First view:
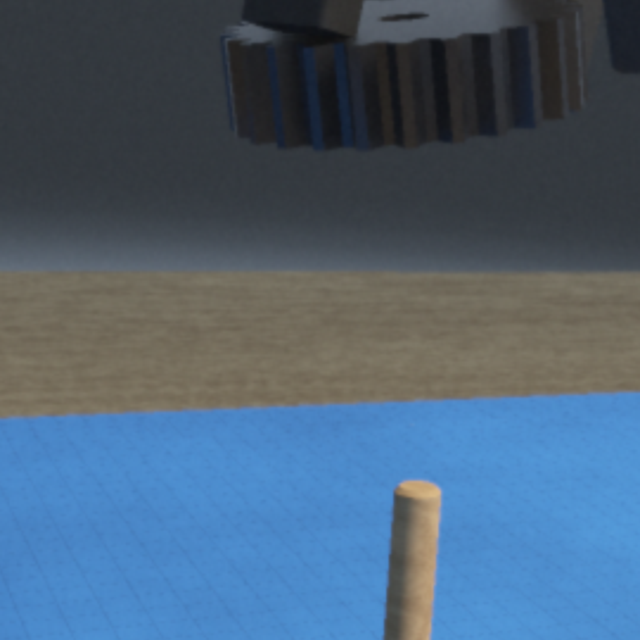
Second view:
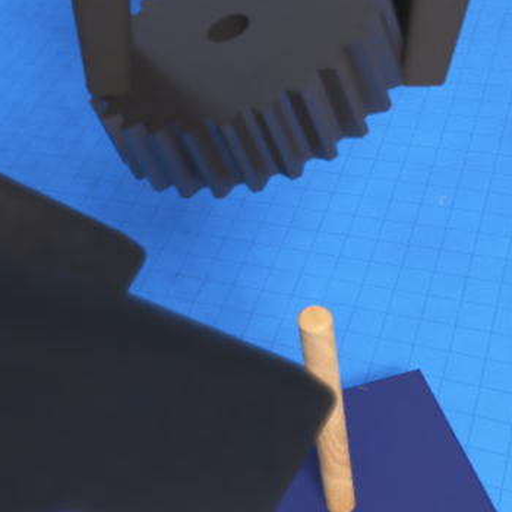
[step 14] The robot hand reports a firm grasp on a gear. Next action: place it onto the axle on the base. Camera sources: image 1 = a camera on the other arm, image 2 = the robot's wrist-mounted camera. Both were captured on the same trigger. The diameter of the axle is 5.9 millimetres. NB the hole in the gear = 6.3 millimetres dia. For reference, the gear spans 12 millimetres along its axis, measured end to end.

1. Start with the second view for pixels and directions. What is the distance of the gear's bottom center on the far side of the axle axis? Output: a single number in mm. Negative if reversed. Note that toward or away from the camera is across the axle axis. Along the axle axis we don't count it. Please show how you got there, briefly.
The second view: bottom at (256, 91), axle at (314, 316)
The first view: bottom at (411, 110), axle at (418, 485)
Let g be the gap along the axis, d the offset away from the second view's camera, and s the offset to the right in the second view
s ≈ -3.7 mm
In the second view it looks 32.5 mm out along the axis: 0.66 g + 0.75 d + 0.01 s = 32.5
In the first view it looks 44.5 mm out along the axis: 0.96 g + 0.19 d + 0.2 s = 44.5
Solving: g = 46.7 mm, d = 2.3 mm
So: +2.3
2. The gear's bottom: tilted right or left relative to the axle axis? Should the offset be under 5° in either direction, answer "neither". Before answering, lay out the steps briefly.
Bottom at (256, 91)
10 mm back along its center line: (231, 36)
If it were straight, that would be at (247, 33)
The difference has a component of 15.6 px left
At about 7.28 px/mm, that's 15.6 / 7.28 = 2.1 mm
Its rear end leans asin(2.1 / 10) = 12° that way, so its bottom points right
So: Right
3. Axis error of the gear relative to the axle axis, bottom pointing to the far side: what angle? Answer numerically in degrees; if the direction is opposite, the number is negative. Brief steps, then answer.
Bottom at (256, 91)
10 mm back along its center line: (231, 36)
If it were straight, that would be at (247, 33)
The difference has a component of 0.4 px to the far side
At about 3.86 px/mm, that's 0.4 / 3.86 = 0.1 mm
Its rear end leans asin(0.1 / 10) = 1° that way, so its bottom points to the near side
So: -1
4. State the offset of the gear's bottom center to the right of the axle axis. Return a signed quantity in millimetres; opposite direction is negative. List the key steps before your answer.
Bottom at (256, 91), axle at (314, 316)
Gap along the axis ≈ 46.8 mm
Pushed straight on, it lands at (290, 308)
Its miss has a component of 22.2 px left
Scale that way ≈ 5.92 px/mm
Offset = 22.2 / 5.92 = 3.8 mm
So: -3.8
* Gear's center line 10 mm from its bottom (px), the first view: (404, 29)
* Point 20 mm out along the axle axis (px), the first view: (429, 327)
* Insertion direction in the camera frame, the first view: [-0.08, 1.00, 0.05]
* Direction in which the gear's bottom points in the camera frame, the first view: [0.07, 0.98, 0.21]
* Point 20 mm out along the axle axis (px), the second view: (302, 231)
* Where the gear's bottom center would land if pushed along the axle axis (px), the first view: (383, 486)
